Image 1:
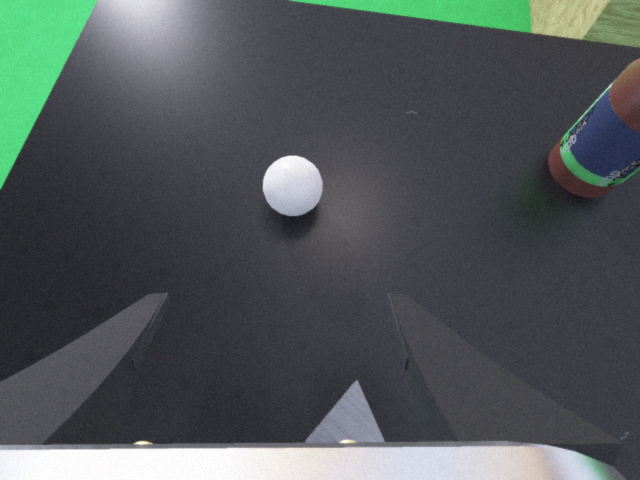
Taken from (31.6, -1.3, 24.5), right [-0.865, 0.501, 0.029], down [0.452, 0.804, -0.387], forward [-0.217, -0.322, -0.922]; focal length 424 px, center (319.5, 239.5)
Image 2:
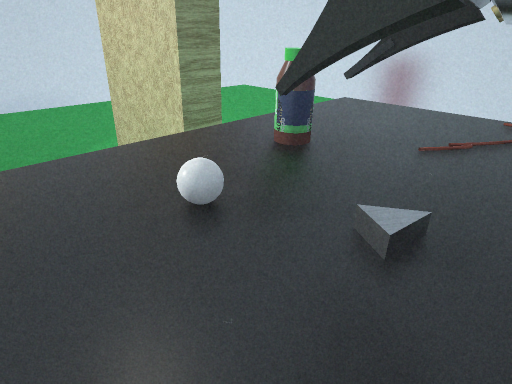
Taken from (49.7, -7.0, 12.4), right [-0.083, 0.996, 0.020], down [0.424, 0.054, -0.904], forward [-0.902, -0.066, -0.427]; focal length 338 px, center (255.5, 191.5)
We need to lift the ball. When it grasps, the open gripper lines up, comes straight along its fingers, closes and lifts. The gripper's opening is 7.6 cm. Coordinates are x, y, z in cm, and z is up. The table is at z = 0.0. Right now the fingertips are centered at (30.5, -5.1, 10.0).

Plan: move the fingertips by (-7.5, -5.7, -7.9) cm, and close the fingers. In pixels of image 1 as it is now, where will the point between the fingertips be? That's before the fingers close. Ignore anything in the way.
(352, 192)

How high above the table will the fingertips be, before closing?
2.1 cm

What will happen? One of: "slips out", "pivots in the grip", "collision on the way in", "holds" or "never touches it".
collision on the way in

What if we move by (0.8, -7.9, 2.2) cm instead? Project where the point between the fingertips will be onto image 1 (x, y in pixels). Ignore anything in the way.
(150, 105)

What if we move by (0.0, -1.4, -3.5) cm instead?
(268, 291)

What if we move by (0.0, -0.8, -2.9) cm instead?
(274, 300)

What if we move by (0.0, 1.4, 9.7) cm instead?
(286, 197)
